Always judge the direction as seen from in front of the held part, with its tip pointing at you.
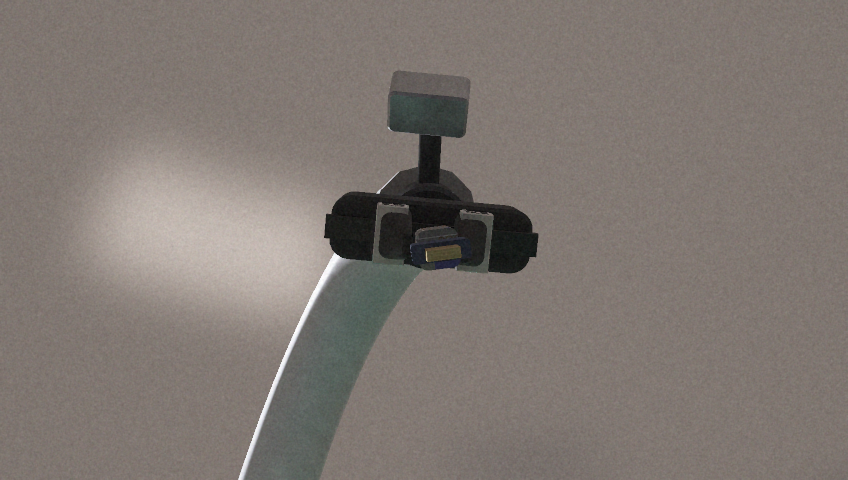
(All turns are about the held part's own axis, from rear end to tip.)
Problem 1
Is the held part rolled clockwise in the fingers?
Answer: No
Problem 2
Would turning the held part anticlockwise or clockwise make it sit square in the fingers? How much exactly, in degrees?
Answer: Clockwise, 12.6°
